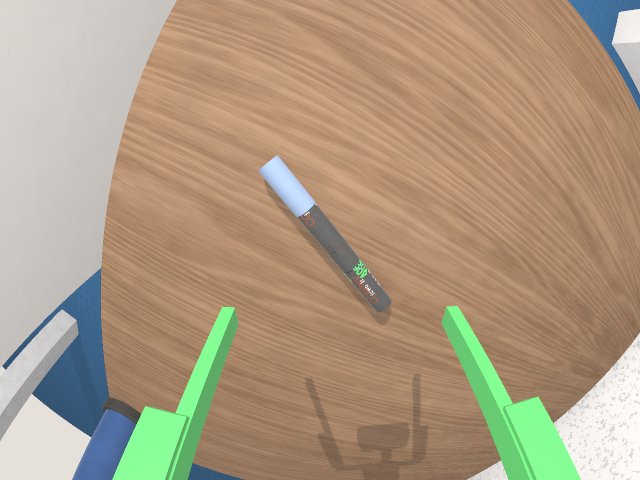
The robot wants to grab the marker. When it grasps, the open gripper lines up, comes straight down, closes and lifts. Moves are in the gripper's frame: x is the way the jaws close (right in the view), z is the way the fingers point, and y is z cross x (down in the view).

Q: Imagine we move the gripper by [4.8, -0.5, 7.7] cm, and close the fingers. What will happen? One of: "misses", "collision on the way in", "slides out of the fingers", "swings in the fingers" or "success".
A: collision on the way in

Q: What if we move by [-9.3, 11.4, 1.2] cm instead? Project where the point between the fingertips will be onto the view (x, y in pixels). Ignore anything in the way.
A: [217, 407]

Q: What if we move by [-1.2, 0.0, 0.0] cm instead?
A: [318, 318]

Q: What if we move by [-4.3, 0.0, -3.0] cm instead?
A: [238, 362]

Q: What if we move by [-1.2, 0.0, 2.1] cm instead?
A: [317, 293]

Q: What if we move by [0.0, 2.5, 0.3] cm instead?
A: [340, 348]

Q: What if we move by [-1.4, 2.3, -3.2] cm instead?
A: [310, 401]

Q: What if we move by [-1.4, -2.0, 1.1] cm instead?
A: [313, 270]

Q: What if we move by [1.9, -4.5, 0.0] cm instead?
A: [395, 229]
